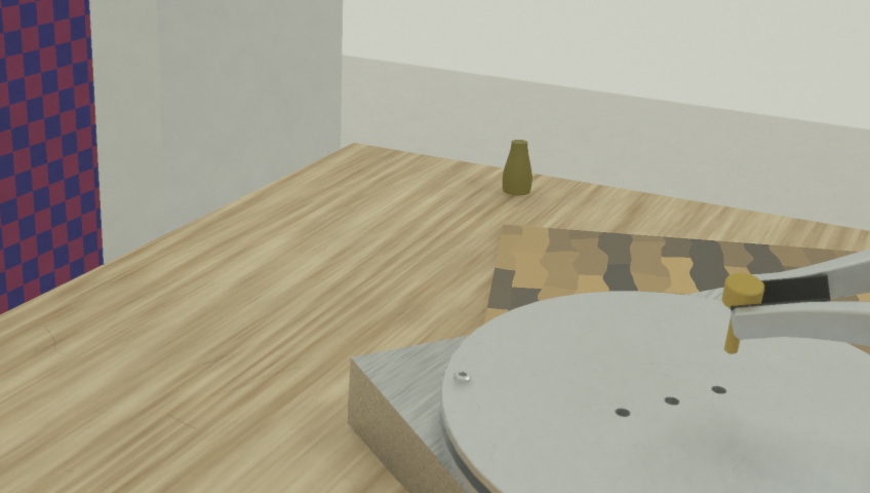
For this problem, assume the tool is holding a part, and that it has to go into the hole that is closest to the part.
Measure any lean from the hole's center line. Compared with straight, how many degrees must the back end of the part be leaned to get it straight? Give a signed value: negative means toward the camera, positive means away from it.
+9°
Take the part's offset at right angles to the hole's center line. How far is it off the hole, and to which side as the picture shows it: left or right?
1.3 mm to the right
